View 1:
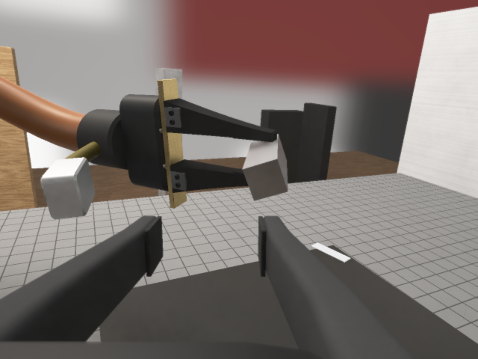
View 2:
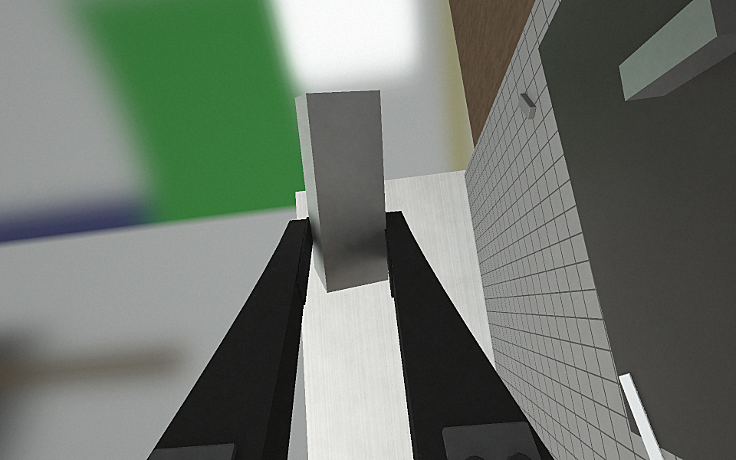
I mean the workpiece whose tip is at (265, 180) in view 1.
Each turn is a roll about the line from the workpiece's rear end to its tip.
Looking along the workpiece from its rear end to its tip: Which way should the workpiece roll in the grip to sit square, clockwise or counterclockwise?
counterclockwise

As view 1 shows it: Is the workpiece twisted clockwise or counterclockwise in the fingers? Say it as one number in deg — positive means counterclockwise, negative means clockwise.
18
